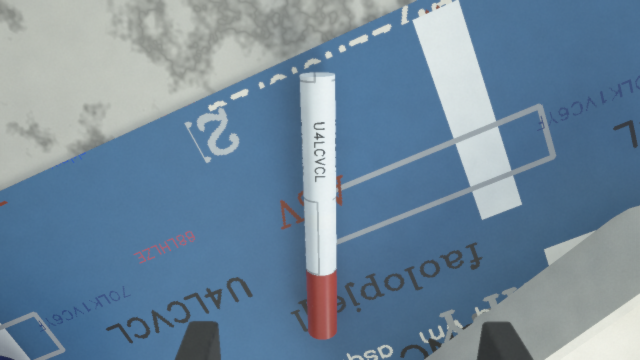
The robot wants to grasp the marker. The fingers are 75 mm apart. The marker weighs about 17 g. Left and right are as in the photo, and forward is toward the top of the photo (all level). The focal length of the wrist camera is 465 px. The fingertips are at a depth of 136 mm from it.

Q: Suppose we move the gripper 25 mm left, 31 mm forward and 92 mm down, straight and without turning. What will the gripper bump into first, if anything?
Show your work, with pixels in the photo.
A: Path of the gripper's tip: (349, 349) to (282, 154)
Height above the table: 112 mm to 20 mm
Nothing is in the way.
Answer: Nothing

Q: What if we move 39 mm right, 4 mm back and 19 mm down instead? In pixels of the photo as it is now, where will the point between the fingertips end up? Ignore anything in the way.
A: (463, 319)

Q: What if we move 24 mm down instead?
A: (344, 300)

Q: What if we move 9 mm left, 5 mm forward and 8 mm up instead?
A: (320, 356)

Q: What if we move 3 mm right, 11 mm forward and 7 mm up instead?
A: (363, 332)
